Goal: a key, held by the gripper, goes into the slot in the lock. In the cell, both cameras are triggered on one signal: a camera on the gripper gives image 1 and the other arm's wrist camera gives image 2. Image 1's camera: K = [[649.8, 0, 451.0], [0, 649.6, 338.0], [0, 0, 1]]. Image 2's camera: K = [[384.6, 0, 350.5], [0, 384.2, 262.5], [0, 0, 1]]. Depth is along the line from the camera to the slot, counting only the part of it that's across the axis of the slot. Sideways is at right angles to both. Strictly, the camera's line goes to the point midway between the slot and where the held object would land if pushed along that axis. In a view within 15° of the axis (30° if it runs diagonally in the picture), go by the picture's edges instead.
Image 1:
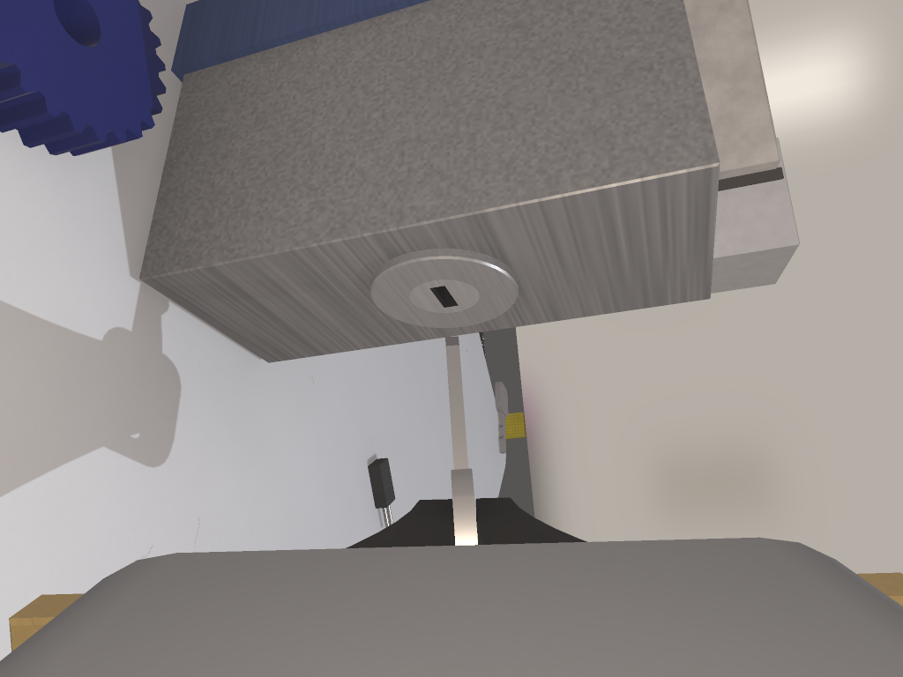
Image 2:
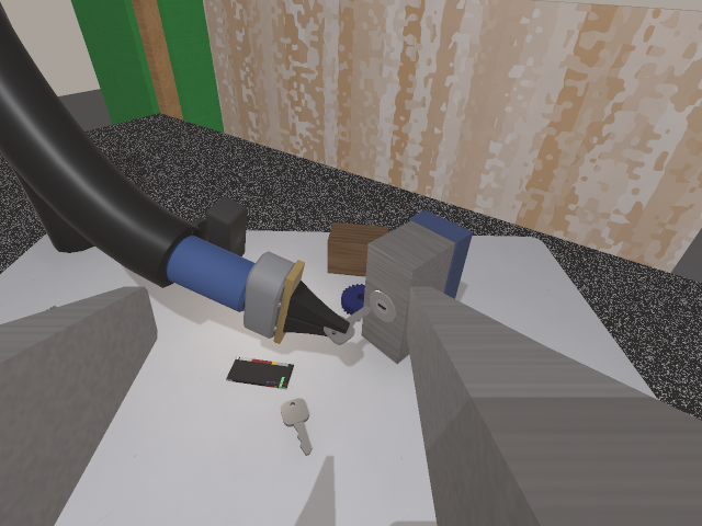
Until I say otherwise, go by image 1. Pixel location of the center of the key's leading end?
(451, 339)
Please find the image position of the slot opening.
(444, 297)
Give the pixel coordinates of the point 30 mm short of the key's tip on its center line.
(463, 497)
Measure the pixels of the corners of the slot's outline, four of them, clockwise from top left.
(429, 288), (444, 285), (458, 305), (444, 307)
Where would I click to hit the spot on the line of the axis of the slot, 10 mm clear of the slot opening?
(444, 341)
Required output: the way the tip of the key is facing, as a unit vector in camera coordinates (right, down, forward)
[-0.06, -0.92, 0.39]
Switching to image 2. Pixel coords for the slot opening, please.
(381, 306)
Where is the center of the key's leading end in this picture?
(370, 308)
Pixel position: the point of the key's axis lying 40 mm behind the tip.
(336, 332)
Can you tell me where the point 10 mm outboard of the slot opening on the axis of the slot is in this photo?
(373, 312)
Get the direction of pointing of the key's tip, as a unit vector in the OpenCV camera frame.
[0.69, -0.38, 0.61]
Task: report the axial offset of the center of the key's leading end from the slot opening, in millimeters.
11.2 mm
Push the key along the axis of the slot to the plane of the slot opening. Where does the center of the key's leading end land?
(379, 302)
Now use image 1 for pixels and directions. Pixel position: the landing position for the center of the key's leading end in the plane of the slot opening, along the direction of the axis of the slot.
(451, 287)
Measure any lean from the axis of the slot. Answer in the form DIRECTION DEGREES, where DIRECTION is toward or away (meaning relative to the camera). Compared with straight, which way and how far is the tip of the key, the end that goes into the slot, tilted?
toward 2
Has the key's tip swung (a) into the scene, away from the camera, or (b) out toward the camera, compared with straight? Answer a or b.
b
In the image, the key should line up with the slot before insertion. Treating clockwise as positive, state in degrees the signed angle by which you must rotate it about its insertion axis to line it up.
-17°
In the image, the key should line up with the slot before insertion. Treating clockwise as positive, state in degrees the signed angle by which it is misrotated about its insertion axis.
+17°
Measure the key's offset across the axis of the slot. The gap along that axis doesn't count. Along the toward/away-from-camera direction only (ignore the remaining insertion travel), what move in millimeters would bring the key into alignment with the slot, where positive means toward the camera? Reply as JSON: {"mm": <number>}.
{"mm": -3.8}
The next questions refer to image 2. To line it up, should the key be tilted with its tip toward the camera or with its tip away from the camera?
Tilt it 4° with its tip toward the camera.
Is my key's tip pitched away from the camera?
Yes.
